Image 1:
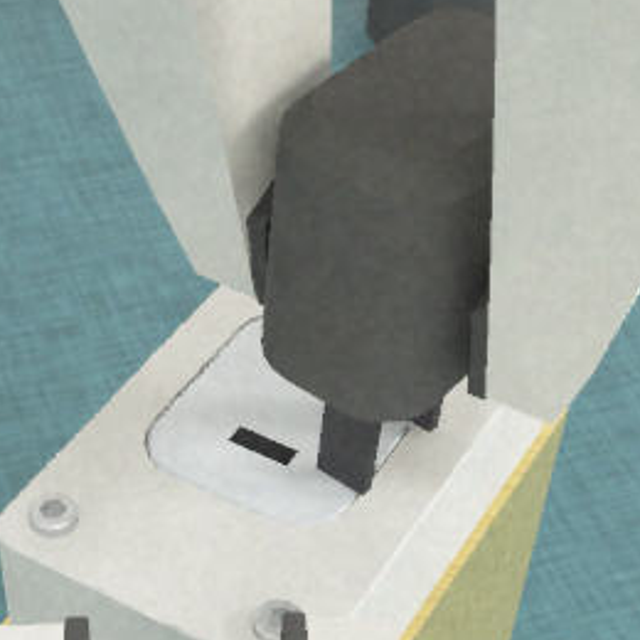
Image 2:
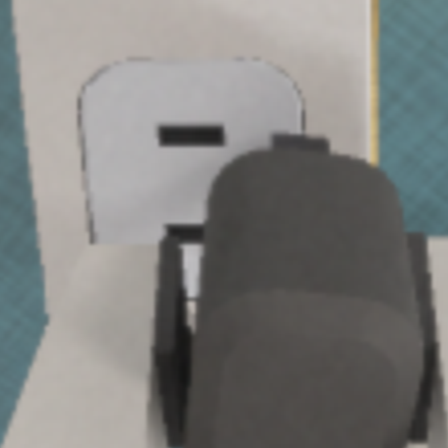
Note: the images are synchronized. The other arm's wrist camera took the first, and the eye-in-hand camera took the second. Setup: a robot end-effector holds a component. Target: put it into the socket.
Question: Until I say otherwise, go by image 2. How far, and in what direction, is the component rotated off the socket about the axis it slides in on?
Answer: 8.2 degrees clockwise
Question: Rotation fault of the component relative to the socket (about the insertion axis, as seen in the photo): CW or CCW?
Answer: CW
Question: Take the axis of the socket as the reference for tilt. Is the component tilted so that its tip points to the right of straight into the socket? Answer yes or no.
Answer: no
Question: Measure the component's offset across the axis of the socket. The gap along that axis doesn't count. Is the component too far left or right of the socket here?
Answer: right
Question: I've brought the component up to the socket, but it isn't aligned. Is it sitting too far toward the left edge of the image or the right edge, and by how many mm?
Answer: The right edge, 11.0 mm
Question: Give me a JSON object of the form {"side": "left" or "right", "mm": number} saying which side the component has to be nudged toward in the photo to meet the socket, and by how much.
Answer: {"side": "left", "mm": 11.0}
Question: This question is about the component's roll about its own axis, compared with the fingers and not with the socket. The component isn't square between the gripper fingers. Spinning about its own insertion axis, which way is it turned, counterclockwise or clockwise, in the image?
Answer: clockwise
